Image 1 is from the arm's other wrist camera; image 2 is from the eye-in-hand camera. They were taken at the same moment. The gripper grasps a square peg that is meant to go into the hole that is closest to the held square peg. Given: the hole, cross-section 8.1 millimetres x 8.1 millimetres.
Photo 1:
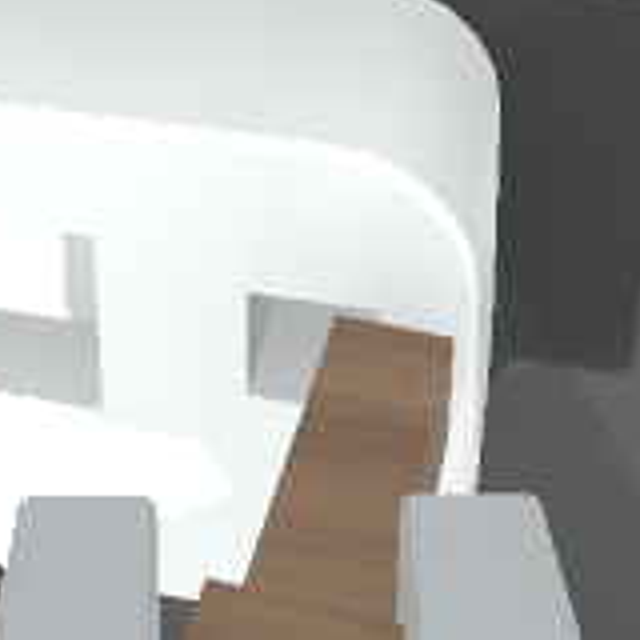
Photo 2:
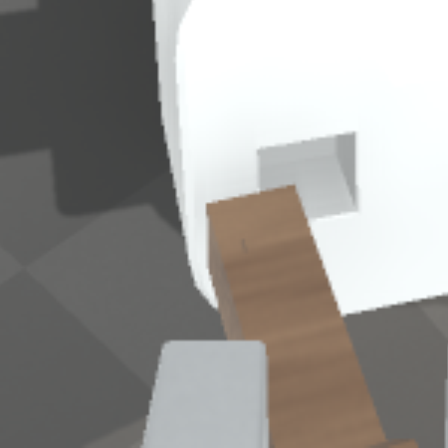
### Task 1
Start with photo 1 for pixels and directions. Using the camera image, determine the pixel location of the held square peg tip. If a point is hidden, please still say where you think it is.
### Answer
(392, 377)

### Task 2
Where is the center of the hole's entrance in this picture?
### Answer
(311, 356)

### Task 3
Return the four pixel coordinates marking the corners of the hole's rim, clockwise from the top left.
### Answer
(246, 294), (377, 313), (376, 418), (248, 398)

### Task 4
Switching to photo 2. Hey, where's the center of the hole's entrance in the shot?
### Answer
(308, 182)

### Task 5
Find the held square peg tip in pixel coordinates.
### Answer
(250, 226)

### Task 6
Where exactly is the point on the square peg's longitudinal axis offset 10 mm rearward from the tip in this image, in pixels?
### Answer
(284, 335)

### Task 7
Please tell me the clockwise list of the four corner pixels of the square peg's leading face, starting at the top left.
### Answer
(206, 203), (294, 184), (293, 247), (207, 267)

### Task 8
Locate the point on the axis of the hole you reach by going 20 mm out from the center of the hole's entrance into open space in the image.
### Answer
(375, 390)

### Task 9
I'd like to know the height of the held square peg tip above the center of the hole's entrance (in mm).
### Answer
2 mm

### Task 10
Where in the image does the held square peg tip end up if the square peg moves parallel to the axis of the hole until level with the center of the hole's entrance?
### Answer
(246, 207)

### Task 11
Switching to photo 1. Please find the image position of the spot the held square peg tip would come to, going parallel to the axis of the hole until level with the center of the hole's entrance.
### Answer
(396, 352)

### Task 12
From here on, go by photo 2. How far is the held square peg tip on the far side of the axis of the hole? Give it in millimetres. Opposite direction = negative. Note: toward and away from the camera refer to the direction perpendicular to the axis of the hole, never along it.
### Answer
0

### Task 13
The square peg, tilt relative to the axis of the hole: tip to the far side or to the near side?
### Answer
near side

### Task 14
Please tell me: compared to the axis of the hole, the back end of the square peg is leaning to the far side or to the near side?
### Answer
far side

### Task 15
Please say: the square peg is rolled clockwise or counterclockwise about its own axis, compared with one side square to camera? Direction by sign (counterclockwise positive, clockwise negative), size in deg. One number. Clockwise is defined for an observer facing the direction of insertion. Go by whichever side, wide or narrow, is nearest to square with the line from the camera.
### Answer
-12

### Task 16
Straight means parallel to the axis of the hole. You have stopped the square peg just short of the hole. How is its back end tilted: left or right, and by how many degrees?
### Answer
Right, 2°

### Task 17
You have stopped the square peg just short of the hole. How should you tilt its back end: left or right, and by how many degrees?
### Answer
Left, 2°

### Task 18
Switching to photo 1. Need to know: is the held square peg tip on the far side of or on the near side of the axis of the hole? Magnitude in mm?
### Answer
near side, 2 mm

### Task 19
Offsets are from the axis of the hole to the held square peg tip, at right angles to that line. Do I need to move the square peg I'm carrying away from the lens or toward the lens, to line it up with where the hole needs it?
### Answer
I need to move it away from the lens.
